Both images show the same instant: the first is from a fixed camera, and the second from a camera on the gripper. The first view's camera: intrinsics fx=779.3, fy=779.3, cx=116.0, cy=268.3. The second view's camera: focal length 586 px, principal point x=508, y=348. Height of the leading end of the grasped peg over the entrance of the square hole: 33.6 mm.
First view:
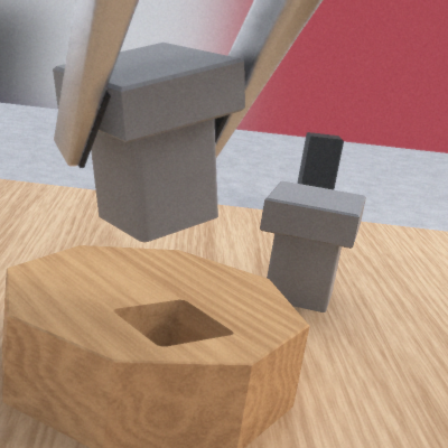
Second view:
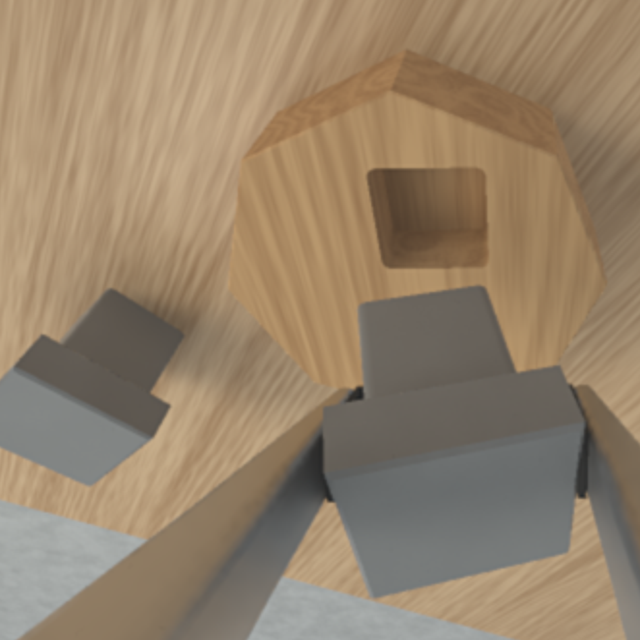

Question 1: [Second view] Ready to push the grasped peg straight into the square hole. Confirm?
Not yet. Swing the grasped peg's back end 13 degrees left and 3 degrees farther from the camera, pivoting on its tip. Move the grasped peg 4.2 mm left and 14.9 mm closer to the camera. Then push it straight in.
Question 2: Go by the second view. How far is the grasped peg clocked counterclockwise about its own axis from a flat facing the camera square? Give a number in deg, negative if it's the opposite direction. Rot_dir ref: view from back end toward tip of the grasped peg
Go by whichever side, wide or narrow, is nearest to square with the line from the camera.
-3
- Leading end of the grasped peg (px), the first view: x=157, y=215
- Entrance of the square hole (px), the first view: x=172, y=321
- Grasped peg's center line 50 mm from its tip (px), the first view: x=145, y=71
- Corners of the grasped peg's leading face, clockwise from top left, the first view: x=96, y=215, x=169, y=191, x=221, y=216, x=143, y=243
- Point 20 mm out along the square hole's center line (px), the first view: x=180, y=267
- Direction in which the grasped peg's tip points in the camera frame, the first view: [0.10, 0.89, 0.45]
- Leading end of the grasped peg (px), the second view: x=429, y=342
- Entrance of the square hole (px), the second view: x=431, y=221
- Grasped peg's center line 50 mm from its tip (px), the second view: x=465, y=510
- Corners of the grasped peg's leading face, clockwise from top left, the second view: x=355, y=303, x=487, y=283, x=490, y=375, x=376, y=395
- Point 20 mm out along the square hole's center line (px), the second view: x=424, y=262
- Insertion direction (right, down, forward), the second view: [-0.01, -0.67, 0.74]
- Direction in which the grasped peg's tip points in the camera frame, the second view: [-0.24, -0.65, 0.72]
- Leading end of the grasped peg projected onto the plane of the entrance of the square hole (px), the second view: x=439, y=267
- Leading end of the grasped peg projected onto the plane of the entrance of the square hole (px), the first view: x=146, y=304
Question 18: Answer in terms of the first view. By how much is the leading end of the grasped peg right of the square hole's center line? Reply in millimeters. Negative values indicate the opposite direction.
-9.9
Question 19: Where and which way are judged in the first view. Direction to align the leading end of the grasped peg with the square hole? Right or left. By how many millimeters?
Right, 9.9 mm
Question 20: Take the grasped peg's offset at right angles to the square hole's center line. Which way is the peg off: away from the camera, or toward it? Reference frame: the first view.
away
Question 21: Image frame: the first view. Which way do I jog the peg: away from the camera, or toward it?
toward
